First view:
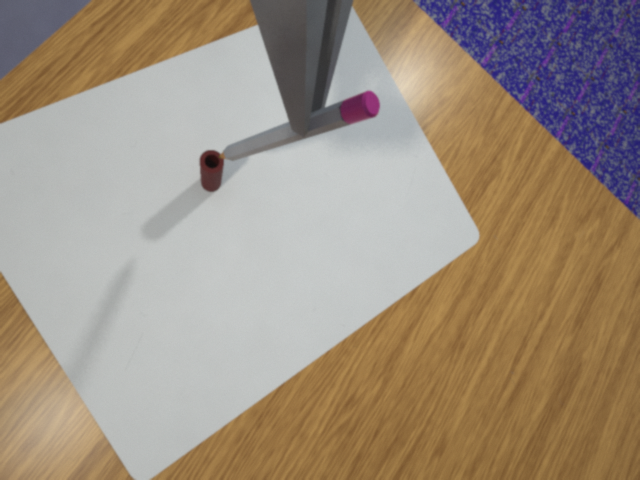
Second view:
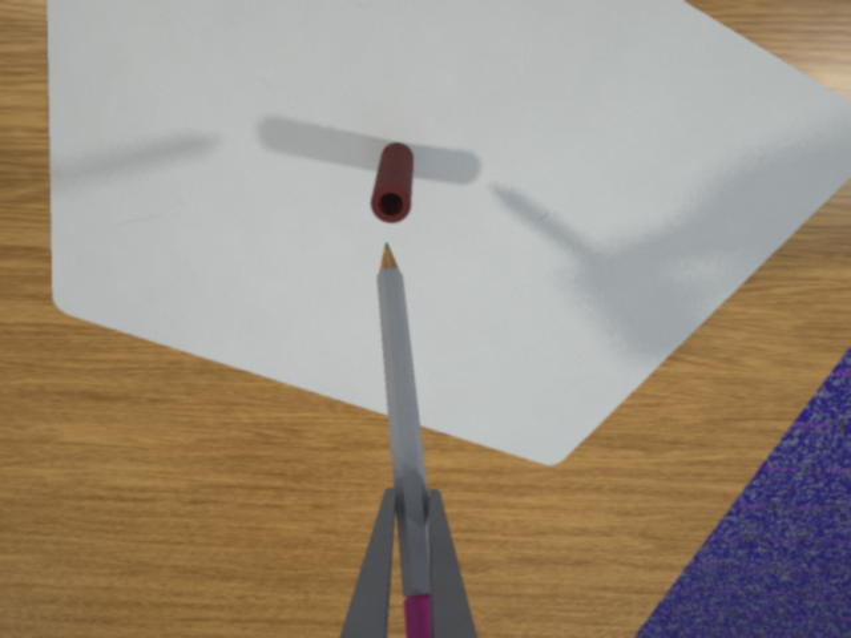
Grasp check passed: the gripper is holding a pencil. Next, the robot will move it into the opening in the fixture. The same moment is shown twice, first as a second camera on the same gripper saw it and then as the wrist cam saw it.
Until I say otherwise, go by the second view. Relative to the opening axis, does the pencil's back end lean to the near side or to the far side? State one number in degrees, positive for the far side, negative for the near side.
21.7

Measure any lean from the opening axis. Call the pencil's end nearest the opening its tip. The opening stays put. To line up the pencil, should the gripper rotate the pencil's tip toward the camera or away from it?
Rotate the tip 21.7° away from the camera.

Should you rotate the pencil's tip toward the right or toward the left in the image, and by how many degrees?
Toward the right, 10.5°

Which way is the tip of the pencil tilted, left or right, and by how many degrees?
Left, 10.5 degrees

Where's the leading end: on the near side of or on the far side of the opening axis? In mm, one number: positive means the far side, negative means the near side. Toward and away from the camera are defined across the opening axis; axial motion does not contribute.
6
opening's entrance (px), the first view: [211, 161]
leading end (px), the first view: [219, 157]
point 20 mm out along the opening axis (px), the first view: [212, 151]
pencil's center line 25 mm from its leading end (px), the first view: [238, 150]
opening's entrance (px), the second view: [390, 204]
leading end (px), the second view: [386, 243]
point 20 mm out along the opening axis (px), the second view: [387, 227]
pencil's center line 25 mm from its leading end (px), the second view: [392, 300]
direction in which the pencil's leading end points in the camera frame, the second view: [-0.10, -0.86, 0.50]
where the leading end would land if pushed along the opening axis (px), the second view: [390, 218]
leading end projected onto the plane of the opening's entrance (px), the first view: [218, 167]
